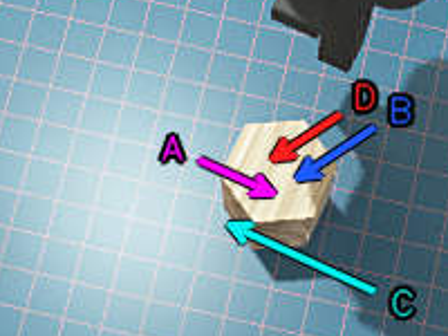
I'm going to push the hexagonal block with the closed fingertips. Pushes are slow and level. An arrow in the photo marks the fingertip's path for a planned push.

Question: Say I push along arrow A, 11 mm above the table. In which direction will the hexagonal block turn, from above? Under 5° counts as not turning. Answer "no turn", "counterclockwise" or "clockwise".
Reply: no turn
